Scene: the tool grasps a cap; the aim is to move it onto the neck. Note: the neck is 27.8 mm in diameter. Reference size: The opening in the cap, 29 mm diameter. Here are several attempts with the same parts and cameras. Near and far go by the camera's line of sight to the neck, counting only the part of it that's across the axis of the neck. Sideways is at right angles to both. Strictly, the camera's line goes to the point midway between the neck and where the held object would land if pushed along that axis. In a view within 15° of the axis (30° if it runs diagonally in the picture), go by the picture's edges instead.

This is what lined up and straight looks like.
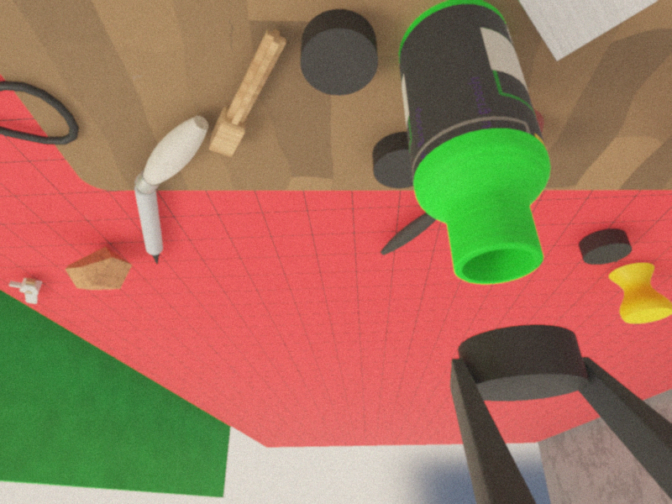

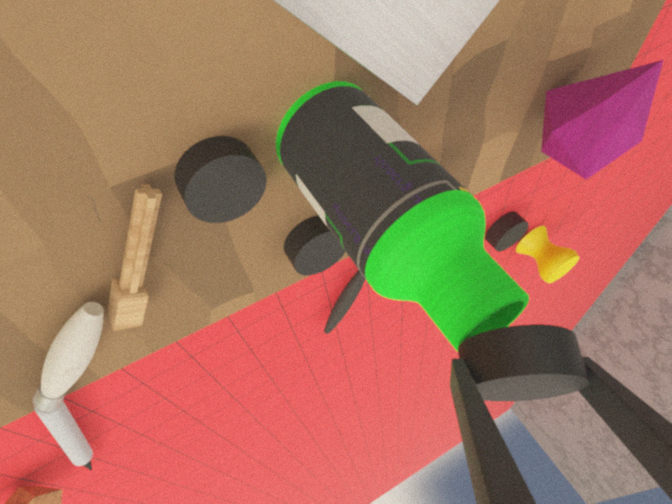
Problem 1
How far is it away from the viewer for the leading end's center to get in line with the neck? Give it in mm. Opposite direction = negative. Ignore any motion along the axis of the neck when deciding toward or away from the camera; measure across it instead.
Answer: 2.1
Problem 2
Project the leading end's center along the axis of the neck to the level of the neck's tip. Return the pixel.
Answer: (495,322)

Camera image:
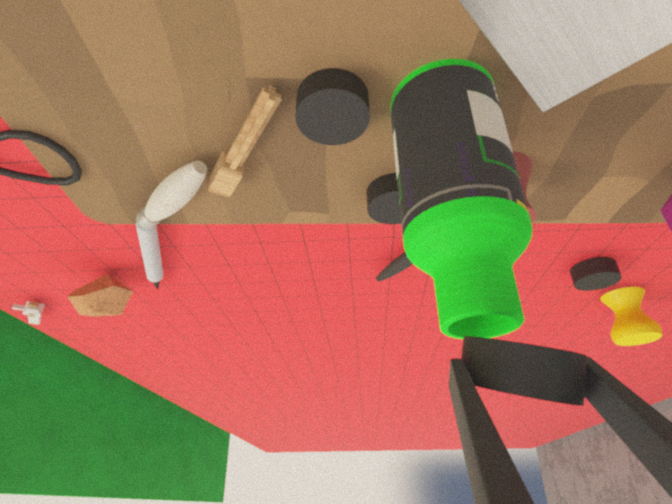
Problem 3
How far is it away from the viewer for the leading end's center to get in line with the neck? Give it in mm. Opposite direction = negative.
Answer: 16.5
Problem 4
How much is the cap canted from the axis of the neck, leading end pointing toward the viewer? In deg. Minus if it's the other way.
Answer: 14
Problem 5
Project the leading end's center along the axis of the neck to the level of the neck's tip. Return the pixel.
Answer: (513,304)

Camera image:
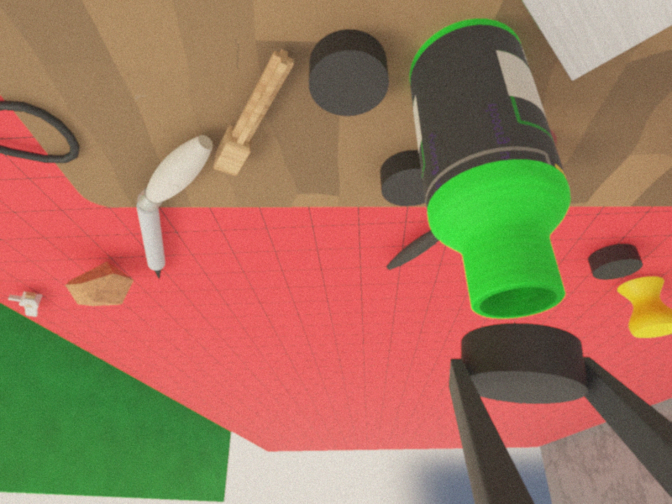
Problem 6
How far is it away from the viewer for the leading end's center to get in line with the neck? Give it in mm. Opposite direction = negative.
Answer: 1.4
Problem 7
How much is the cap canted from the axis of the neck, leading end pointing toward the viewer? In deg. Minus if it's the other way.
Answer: -4
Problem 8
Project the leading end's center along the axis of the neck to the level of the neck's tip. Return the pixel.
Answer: (509,302)

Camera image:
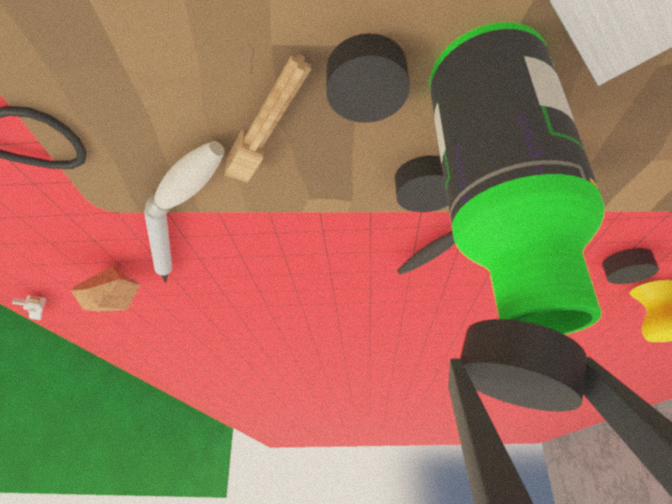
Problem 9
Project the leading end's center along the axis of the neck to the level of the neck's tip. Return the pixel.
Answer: (518,326)

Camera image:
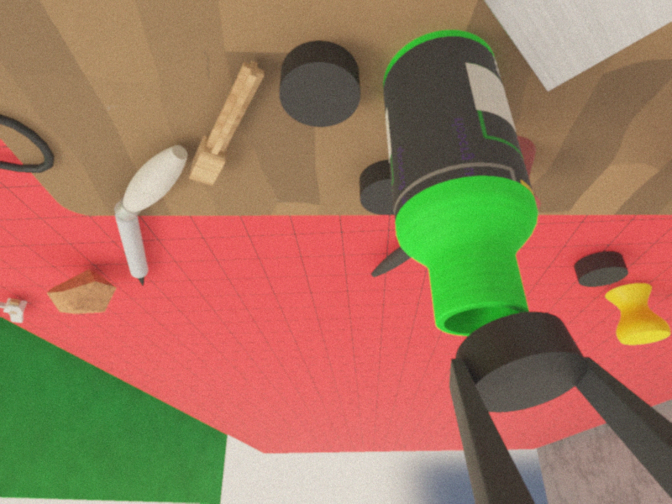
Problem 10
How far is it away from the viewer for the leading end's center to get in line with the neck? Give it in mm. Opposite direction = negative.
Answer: -3.0
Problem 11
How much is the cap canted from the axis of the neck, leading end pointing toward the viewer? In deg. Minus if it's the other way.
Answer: -12
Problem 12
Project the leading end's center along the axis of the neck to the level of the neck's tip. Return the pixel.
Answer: (504,321)

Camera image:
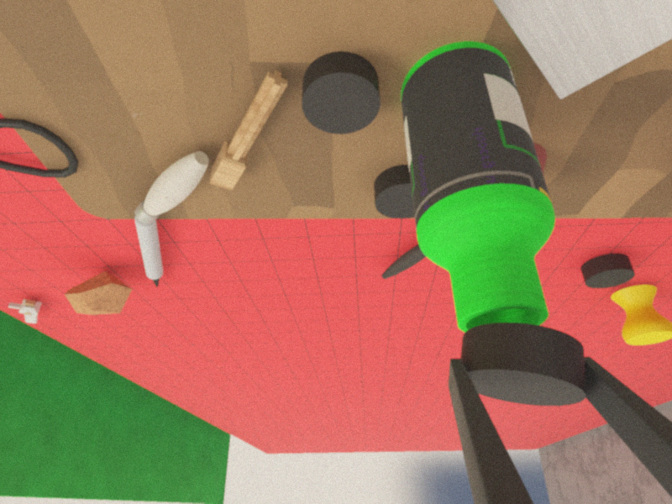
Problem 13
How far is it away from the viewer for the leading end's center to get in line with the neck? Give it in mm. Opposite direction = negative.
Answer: 6.6
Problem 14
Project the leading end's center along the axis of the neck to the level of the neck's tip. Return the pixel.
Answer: (513,313)
